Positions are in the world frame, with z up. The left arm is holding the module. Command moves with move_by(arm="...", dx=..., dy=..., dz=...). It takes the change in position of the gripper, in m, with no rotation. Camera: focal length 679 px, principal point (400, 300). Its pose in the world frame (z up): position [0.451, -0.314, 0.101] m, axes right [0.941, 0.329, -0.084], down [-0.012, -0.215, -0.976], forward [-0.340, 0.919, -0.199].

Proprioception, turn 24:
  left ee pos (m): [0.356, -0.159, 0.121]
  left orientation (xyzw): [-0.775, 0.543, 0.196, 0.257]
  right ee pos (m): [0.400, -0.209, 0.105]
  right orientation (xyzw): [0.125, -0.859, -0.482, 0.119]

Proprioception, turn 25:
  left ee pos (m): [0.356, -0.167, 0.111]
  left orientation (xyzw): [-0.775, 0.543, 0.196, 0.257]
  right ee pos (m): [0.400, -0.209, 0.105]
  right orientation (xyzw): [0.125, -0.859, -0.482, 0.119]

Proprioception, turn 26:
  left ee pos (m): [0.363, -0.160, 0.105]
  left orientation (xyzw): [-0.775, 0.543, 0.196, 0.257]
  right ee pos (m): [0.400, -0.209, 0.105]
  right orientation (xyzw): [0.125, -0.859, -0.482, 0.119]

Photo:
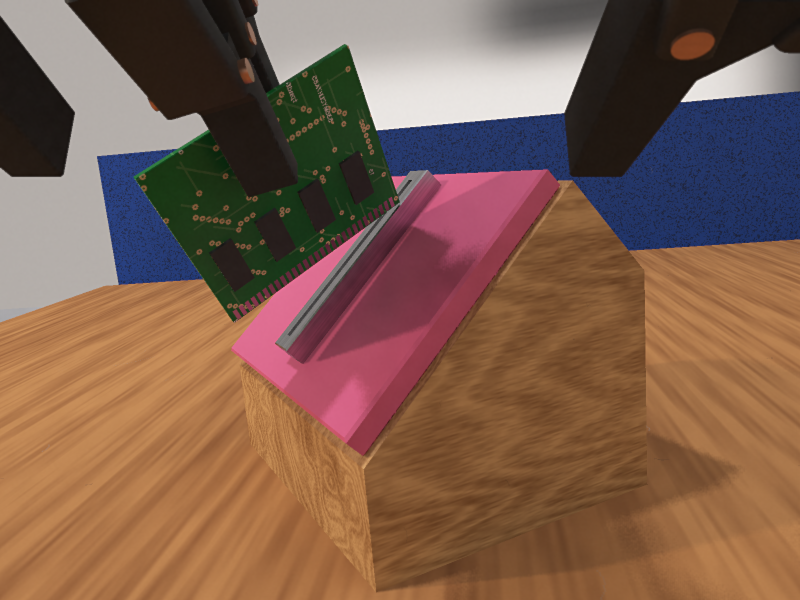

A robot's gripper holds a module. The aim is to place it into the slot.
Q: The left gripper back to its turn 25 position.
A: move_by(arm="left", dx=-0.007, dy=-0.007, dz=0.006)
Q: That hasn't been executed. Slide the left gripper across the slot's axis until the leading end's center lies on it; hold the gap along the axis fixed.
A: move_by(arm="left", dx=0.001, dy=0.007, dz=0.006)
